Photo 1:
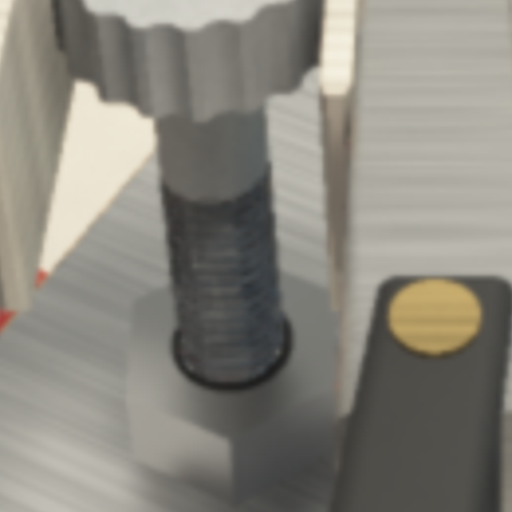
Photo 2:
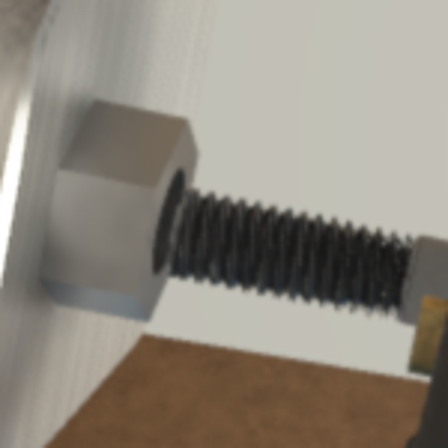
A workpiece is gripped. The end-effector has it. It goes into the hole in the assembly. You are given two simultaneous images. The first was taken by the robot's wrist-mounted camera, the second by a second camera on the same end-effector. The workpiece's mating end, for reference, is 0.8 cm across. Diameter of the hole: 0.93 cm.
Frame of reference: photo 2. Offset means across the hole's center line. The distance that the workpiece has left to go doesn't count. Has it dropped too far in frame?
Yes
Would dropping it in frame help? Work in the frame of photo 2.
No
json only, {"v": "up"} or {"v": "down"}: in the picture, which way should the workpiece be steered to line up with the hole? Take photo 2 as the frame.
{"v": "up"}
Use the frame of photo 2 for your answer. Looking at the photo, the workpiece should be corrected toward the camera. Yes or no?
No
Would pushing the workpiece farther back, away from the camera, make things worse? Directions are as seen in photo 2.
No
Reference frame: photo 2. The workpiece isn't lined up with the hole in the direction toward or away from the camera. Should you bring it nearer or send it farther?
Farther
